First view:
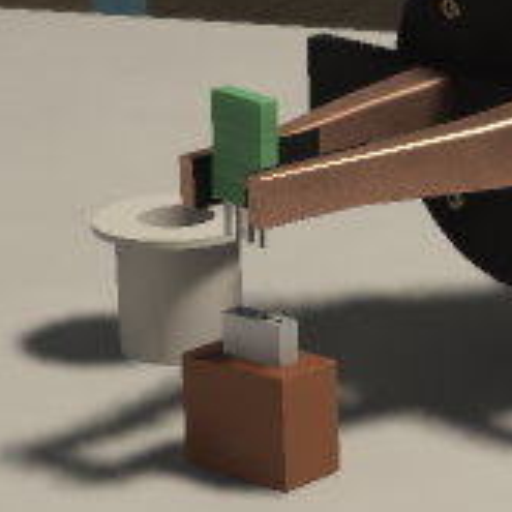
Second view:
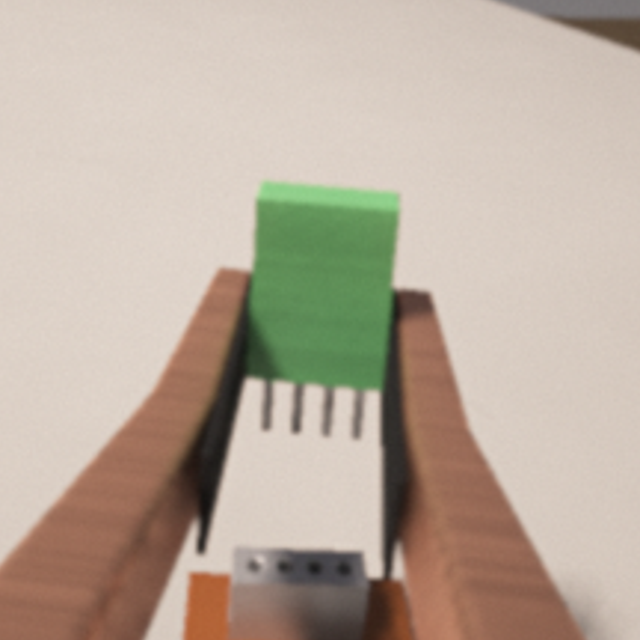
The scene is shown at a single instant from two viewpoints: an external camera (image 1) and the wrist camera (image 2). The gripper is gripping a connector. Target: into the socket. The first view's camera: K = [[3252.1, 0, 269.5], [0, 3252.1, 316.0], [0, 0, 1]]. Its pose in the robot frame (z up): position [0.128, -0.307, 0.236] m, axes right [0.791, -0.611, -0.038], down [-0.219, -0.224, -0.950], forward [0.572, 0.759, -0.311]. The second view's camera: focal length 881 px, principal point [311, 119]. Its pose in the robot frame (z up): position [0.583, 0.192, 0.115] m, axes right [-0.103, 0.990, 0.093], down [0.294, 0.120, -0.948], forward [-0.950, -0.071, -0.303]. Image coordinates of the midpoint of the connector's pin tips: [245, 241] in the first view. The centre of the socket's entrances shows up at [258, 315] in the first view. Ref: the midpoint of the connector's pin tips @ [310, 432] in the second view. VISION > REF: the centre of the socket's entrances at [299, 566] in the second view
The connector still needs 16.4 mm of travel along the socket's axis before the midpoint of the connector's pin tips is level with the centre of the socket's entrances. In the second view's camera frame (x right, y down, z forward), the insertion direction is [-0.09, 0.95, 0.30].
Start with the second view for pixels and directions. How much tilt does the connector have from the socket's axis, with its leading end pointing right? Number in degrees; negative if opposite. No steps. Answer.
2
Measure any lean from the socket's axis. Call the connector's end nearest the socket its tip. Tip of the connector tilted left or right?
Right
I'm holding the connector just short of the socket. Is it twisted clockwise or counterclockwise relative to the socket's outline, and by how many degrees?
Clockwise, 7 degrees.
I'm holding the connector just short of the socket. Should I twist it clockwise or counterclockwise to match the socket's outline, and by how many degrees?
Counterclockwise, 7 degrees.
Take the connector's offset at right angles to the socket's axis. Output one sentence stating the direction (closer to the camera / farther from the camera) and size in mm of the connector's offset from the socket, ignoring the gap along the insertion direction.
The connector is 3 mm farther from the camera.
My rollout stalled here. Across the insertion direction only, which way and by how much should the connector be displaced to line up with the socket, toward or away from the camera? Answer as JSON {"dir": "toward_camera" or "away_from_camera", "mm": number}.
{"dir": "toward_camera", "mm": 3}
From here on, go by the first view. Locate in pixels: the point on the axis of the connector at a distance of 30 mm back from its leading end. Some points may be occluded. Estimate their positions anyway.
[244, 94]
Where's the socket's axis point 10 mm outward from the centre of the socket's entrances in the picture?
[257, 268]
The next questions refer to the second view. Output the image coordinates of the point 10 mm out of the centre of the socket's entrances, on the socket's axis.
[307, 496]
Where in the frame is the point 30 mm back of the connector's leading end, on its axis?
[329, 195]
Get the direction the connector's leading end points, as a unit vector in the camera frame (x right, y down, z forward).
[-0.06, 0.94, 0.33]
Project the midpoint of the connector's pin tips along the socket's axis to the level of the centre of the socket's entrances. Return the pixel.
[298, 545]
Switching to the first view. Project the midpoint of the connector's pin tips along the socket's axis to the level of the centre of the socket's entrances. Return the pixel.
[248, 319]
